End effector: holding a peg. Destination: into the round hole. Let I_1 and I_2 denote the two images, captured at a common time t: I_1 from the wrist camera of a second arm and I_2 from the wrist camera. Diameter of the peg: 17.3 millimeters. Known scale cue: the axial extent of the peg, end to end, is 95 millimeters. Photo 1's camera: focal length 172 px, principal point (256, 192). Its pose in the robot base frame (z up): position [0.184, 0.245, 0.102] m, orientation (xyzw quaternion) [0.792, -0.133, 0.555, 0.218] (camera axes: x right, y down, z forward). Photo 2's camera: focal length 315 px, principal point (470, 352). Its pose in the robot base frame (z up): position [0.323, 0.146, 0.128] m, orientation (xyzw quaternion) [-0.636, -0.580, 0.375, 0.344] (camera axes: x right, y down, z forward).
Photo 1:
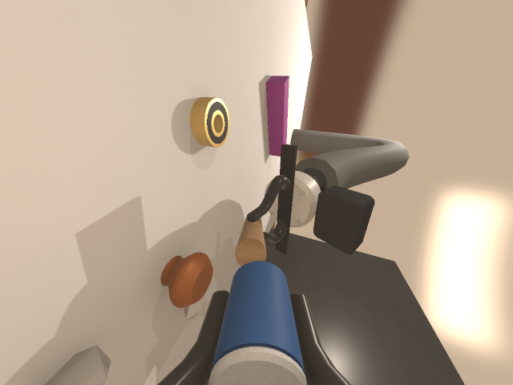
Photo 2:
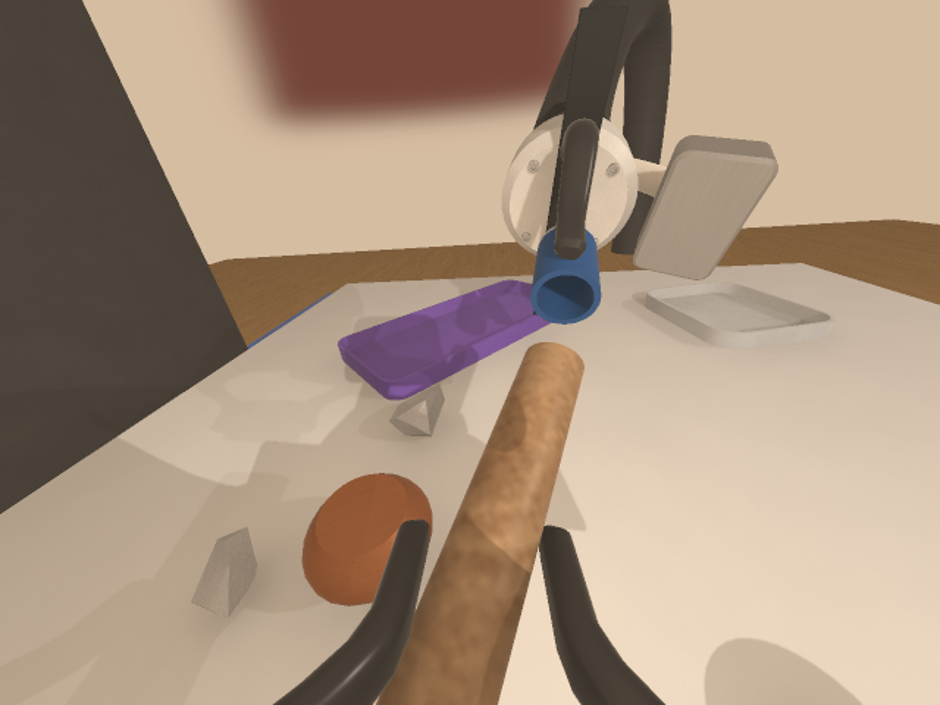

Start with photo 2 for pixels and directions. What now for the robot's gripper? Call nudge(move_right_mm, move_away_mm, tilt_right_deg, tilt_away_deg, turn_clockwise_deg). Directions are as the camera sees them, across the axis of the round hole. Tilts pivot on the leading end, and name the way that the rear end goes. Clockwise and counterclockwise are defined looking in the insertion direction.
nudge(2.4, -4.9, 11, 0, 0)
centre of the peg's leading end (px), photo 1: (250, 254)
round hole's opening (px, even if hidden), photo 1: (259, 285)
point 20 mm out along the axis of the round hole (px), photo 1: (260, 256)
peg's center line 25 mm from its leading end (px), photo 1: (251, 239)
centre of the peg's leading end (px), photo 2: (553, 363)
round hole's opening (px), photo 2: (564, 298)
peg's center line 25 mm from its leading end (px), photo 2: (528, 437)
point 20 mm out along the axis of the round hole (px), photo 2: (563, 341)
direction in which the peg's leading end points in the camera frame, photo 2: [0.40, -0.70, 0.59]
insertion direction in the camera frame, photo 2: [0.22, -0.72, 0.66]
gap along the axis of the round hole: 2.45 cm
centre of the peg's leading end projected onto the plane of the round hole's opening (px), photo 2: (556, 310)
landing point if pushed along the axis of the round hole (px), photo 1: (246, 288)
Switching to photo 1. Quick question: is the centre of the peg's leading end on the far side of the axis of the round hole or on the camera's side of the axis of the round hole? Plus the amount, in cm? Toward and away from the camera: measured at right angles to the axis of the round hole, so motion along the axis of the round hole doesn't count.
0.20 cm to the far side
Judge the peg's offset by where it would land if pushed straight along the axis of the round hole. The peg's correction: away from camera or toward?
Toward the camera.
